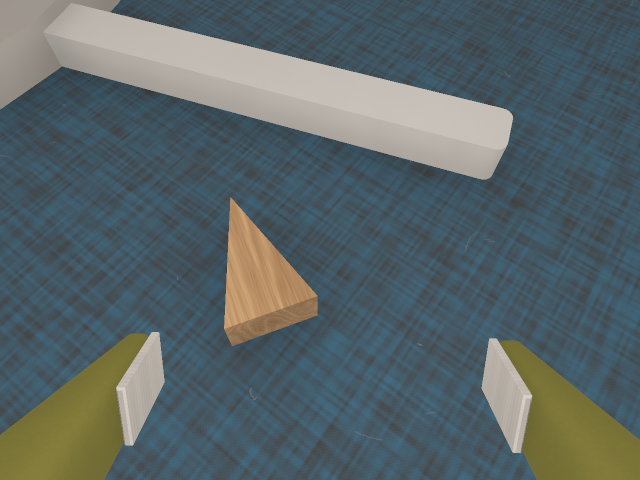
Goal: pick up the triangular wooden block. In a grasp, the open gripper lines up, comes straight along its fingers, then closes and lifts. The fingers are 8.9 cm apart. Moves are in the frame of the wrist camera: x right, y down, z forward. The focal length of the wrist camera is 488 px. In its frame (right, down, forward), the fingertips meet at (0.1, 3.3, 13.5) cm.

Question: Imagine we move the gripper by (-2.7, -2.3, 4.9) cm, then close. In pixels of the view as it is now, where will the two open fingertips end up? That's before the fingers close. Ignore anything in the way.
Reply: (132, 265) and (368, 270)

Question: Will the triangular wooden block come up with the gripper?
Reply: No.
